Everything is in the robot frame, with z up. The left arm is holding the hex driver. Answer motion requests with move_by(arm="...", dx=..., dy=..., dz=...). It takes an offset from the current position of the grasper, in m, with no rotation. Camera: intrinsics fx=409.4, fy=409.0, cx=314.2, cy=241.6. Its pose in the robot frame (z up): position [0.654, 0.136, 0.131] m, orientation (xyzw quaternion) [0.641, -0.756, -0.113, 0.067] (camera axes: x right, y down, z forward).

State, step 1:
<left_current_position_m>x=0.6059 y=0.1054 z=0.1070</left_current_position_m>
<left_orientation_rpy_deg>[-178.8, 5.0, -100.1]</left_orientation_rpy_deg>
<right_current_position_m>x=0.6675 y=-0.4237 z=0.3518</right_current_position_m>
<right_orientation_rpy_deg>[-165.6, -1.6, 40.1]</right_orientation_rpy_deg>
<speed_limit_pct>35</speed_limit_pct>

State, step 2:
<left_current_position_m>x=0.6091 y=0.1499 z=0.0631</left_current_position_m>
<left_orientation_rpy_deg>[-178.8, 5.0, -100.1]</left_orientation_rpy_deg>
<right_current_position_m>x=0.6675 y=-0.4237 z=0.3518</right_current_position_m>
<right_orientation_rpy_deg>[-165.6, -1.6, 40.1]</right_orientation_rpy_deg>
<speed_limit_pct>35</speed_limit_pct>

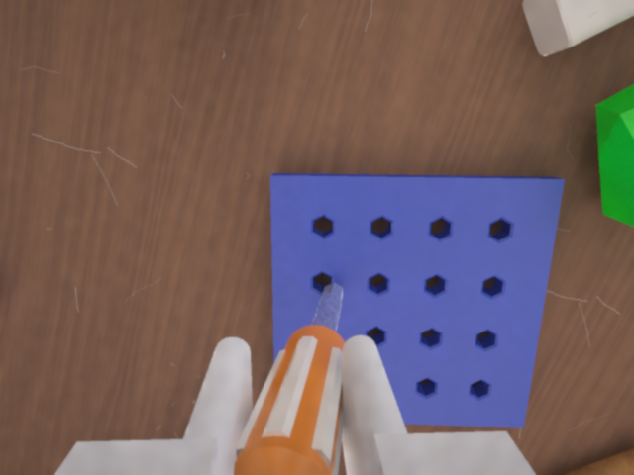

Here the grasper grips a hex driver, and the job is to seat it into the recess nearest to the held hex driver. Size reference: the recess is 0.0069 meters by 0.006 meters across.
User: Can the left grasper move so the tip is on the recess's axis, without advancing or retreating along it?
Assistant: move_by(arm="left", dx=0.0023, dy=0.0034, dz=0.0000)
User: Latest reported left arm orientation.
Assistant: [-178.8, 5.0, -100.1]
